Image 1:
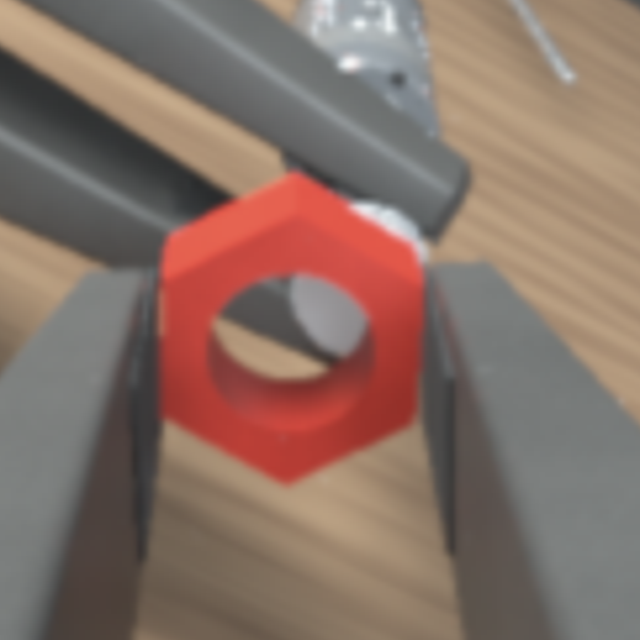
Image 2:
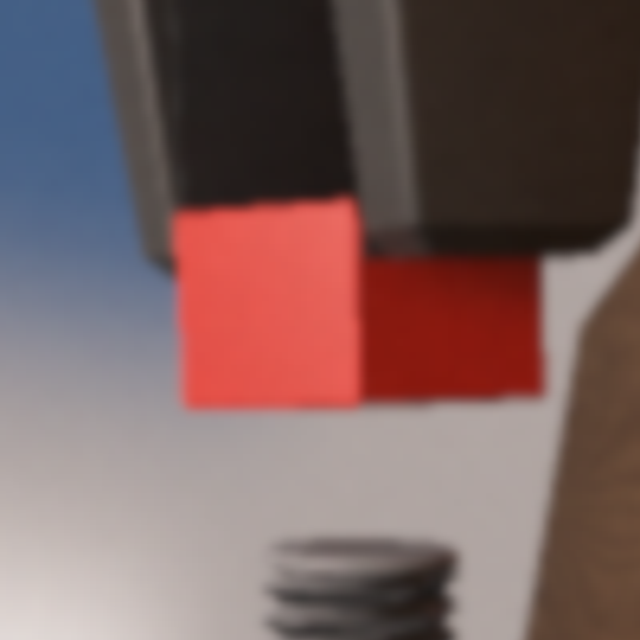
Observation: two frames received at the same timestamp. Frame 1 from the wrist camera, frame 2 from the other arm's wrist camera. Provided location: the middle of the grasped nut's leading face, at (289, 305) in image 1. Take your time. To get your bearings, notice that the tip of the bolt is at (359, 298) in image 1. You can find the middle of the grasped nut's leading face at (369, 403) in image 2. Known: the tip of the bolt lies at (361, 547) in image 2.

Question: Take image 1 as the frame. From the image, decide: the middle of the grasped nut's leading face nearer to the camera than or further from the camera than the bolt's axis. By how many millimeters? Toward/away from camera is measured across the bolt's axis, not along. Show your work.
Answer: Image 1: leading end at (289, 305), bolt at (359, 298)
Image 2: leading end at (369, 403), bolt at (361, 547)
Let g be the gap along the axis, d the offset away from image 1's camera, and s the offset to the right in image 1
s ≈ -7.6 mm
In image 1 it looks 0.8 mm out along the axis: 0.37 g + 0.93 d + 0.05 s = 0.8
In image 2 it looks 10.7 mm out along the axis: 0.99 g + 0.05 d + 0.1 s = 10.7
Solving: g = 11.7 mm, d = -3.4 mm
Answer: 3.4 mm nearer
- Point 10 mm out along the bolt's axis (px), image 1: (360, 332)
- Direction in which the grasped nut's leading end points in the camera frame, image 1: [-0.02, -0.32, 0.95]
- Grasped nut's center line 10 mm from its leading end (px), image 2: (364, 265)
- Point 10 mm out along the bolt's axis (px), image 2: (362, 419)
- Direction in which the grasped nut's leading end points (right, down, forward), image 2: [0.03, 0.99, 0.16]
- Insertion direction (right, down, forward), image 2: [-0.01, 0.98, 0.18]
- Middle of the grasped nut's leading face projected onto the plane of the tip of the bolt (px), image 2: (367, 560)
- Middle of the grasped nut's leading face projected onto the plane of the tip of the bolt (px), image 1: (293, 267)

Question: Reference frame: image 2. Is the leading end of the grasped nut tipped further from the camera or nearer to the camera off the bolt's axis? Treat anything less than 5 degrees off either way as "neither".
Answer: neither
